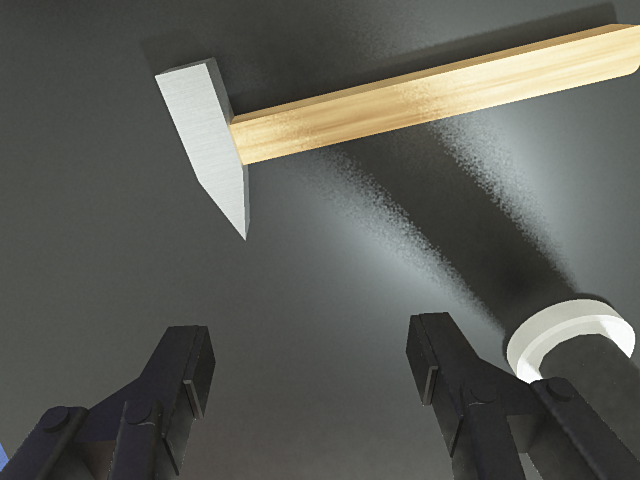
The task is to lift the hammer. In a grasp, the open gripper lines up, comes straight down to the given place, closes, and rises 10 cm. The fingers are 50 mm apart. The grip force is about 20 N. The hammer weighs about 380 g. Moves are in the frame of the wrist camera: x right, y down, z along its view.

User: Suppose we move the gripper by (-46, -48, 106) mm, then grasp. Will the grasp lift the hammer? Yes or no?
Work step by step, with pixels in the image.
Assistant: Open fingertips: (181, 199) and (275, 196)
Their height above the table: 26 mm
Way in: clear.
Between the pads: nothing. They close 2 mm short of it.
Answer: No
